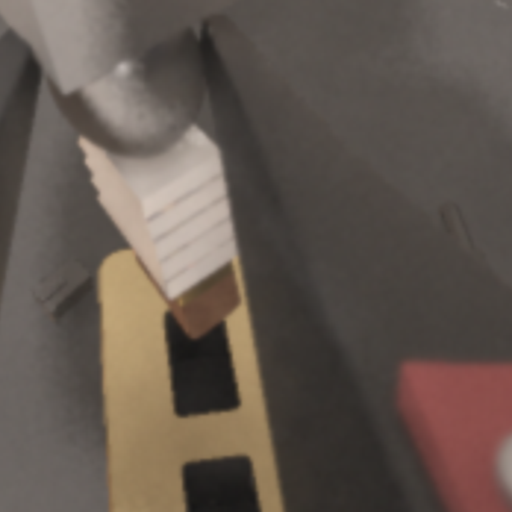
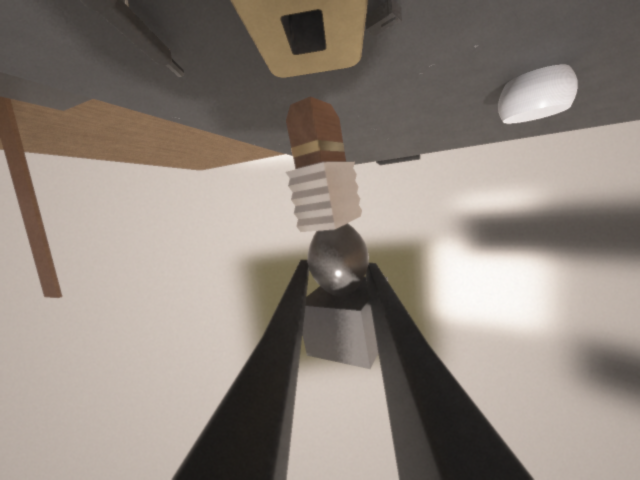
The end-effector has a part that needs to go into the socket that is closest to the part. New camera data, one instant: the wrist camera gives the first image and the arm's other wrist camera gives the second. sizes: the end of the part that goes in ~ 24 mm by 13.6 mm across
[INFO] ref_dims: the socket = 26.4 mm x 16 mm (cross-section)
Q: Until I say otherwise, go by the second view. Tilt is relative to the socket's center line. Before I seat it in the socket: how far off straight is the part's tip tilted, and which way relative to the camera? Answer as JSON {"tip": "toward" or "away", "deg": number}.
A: {"tip": "toward", "deg": 3.3}
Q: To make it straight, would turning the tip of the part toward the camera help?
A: No
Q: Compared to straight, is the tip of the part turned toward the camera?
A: Yes
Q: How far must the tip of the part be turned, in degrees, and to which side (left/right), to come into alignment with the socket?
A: 4.5 degrees, right
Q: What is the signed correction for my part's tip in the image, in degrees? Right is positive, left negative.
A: 4.5°
